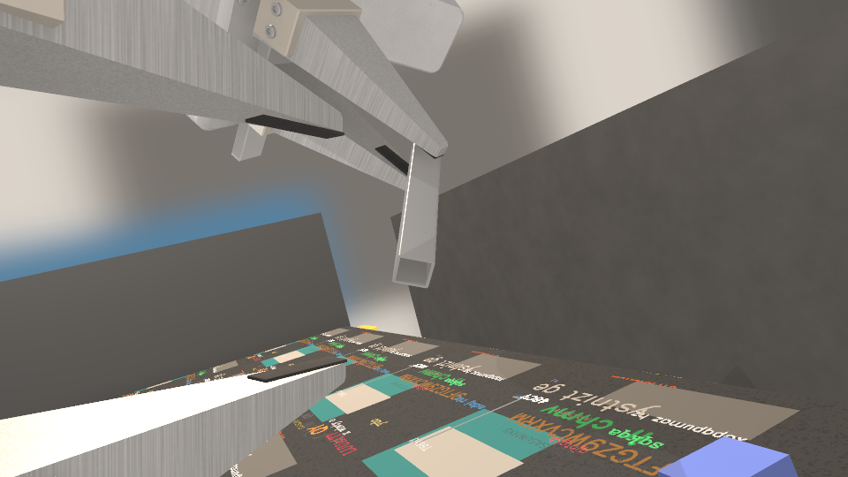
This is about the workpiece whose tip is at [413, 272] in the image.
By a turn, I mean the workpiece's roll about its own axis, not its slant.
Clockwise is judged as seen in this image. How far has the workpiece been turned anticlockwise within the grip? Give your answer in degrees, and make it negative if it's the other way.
13

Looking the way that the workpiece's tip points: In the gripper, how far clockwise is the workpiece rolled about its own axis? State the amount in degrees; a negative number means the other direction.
13
